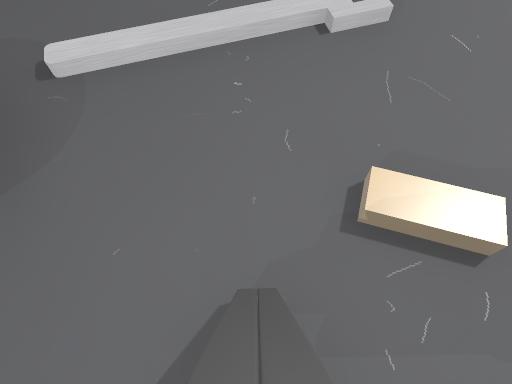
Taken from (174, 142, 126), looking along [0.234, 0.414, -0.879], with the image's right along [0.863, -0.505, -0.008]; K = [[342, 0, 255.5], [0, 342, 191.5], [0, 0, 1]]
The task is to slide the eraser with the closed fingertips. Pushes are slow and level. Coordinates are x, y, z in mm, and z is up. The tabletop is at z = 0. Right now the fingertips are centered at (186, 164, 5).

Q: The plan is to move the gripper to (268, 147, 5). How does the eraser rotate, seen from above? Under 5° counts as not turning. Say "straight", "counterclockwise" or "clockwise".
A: counterclockwise
